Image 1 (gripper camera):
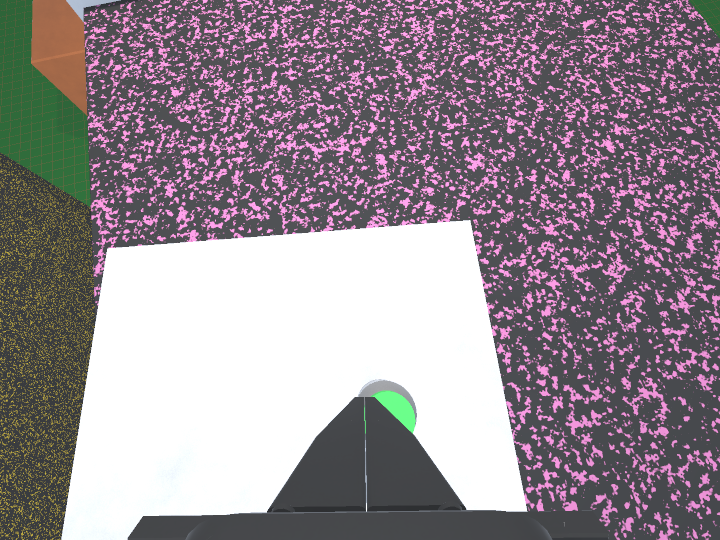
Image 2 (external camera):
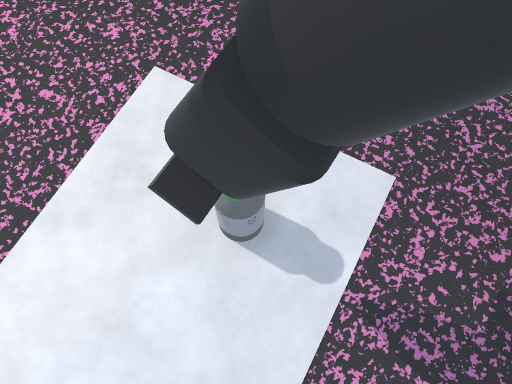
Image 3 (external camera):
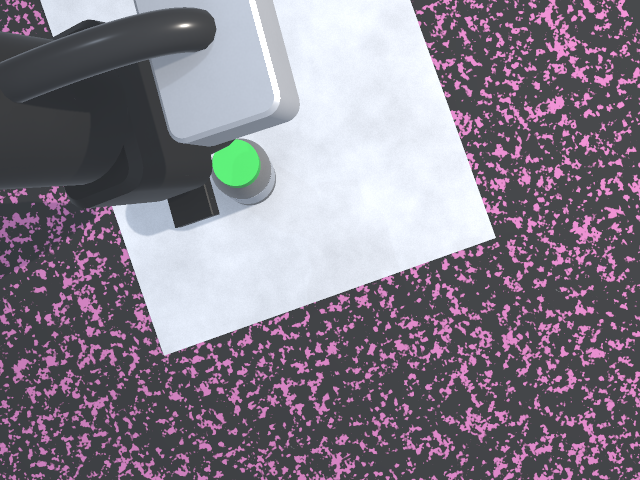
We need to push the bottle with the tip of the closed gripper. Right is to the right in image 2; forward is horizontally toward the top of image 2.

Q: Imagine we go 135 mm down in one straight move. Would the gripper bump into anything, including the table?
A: Yes.
